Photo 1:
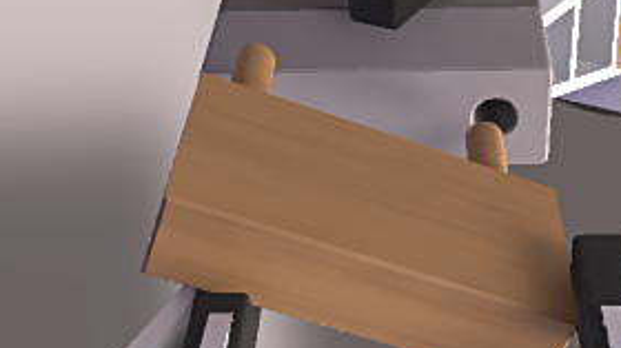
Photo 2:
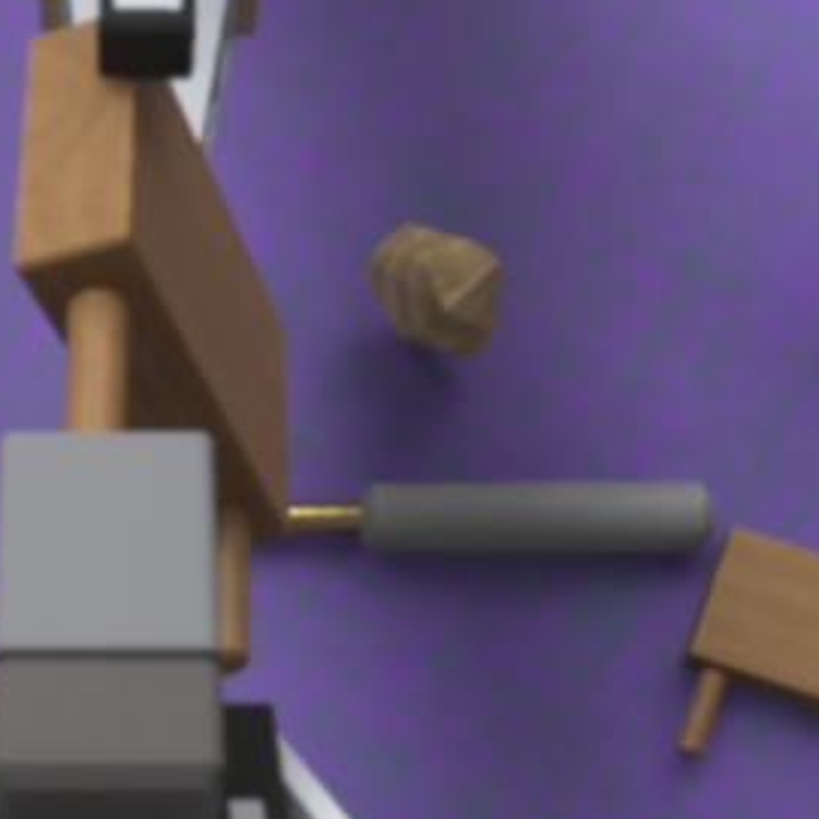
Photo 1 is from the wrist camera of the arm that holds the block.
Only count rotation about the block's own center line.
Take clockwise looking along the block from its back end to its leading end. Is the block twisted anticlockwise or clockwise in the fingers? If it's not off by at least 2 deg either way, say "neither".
clockwise
